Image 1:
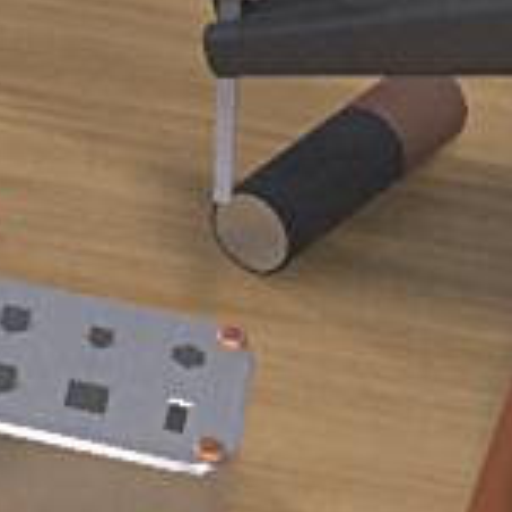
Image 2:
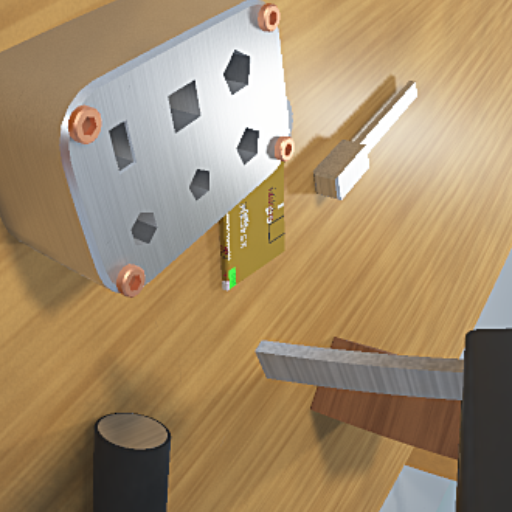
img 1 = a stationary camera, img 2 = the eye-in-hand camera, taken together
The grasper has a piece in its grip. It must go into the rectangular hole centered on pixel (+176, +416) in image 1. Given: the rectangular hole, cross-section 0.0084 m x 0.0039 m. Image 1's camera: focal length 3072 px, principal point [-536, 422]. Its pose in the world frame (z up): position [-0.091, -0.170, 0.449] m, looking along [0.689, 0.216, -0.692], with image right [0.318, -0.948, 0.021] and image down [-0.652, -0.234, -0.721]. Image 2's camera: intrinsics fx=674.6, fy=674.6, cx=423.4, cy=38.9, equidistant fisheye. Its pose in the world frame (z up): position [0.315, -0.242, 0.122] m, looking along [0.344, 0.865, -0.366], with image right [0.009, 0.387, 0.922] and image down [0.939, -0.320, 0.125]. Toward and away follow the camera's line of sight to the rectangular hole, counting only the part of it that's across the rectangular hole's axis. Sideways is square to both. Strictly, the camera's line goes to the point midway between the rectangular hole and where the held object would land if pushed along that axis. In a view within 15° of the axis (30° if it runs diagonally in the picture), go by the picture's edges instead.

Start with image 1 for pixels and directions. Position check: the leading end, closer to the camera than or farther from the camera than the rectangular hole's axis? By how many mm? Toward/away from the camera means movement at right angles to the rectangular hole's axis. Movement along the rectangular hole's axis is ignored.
43.3 mm farther
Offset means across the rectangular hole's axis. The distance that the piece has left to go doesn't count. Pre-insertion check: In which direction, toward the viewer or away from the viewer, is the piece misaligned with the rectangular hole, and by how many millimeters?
Away from the viewer, 43.3 mm
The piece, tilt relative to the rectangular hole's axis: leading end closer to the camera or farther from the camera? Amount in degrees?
9 degrees farther
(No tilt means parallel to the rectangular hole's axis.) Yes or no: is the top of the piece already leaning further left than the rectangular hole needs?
yes
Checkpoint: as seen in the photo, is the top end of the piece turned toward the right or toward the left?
left
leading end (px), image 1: [225, 189]
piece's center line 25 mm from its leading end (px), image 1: [227, 100]
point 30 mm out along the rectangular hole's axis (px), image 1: [205, 301]
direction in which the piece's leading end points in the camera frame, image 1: [0.17, 0.64, 0.75]
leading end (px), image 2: [263, 359]
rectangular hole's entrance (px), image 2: [122, 147]
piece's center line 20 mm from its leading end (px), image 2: [357, 371]
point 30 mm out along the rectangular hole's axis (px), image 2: [254, 188]
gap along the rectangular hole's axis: 23.5 mm
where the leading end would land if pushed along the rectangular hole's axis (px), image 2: [173, 320]
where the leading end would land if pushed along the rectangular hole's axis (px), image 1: [203, 277]
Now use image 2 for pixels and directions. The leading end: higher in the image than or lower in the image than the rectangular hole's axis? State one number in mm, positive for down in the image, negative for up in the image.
+28.0
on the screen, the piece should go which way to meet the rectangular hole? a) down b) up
b
